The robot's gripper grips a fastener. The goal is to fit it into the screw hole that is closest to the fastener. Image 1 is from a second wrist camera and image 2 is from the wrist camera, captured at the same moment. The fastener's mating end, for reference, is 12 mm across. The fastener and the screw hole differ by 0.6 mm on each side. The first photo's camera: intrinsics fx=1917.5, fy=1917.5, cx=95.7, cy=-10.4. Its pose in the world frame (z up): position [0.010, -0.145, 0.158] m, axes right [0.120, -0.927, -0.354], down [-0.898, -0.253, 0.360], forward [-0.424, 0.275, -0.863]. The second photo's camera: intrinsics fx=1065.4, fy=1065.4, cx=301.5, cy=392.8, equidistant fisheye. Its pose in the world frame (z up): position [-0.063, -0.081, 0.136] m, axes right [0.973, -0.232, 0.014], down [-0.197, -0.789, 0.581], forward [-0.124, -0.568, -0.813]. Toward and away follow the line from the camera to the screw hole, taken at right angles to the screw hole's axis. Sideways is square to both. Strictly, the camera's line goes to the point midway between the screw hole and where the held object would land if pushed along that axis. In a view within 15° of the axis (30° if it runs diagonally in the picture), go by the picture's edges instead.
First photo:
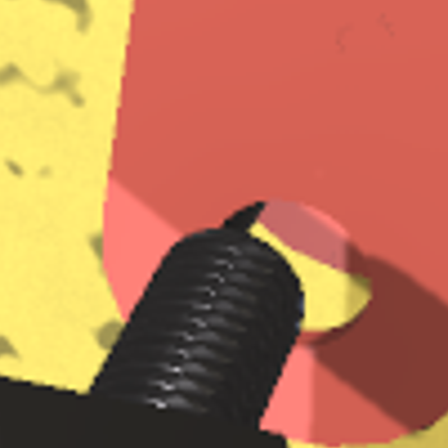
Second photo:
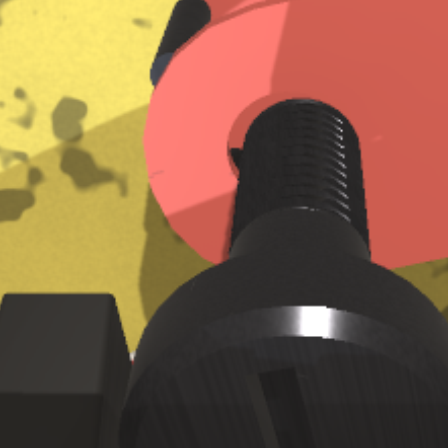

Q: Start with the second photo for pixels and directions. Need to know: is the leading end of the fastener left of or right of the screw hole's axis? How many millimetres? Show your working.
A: Tip at (301, 150), screw hole at (288, 149)
Gap along the axis ≈ 7.6 mm
Pushed straight in, it lands at (300, 123)
Its miss has a component of 12.2 px right
Scale that way ≈ 9.47 px/mm
Offset = 12.2 / 9.47 = 1.3 mm
=> right, 1.3 mm

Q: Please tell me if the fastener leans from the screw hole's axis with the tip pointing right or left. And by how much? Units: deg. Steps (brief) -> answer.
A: Tip at (301, 150)
30 mm back along its center line: (299, 319)
If it were straight, that would be at (306, 305)
The difference has a component of 7.8 px left
At about 13.42 px/mm, that's 7.8 / 13.42 = 0.6 mm
Its rear end leans asin(0.6 / 30) = 1° that way, so its tip points right
=> right, 1°

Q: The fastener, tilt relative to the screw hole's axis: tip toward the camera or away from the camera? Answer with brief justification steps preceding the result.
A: If it were straight, the fastener would be seen about 23° from end-on
It's seen about 25° from end-on
Its rear end leans 25 - 23 = 2° away from the camera, so its tip points toward the camera
=> toward

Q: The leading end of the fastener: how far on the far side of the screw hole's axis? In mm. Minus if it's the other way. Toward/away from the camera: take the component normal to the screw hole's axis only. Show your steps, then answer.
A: The second photo: tip at (301, 150), screw hole at (288, 149)
The first photo: tip at (231, 292), screw hole at (288, 274)
Let g be the gap along the axis, d the offset away from the second photo's camera, and s the offset to the right in the second photo
s ≈ 1.3 mm
In the second photo it looks 0.1 mm out along the axis: 0.38 g + 0.92 d - 0.01 s = 0.1
In the first photo it looks 3.3 mm out along the axis: 0.56 g - 0.03 d - 0.83 s = 3.3
Solving: g = 7.7 mm, d = -3.0 mm
=> -3.0
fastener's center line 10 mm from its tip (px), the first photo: (194, 366)
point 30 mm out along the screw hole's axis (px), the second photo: (289, 289)
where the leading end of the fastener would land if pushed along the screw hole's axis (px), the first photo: (260, 244)
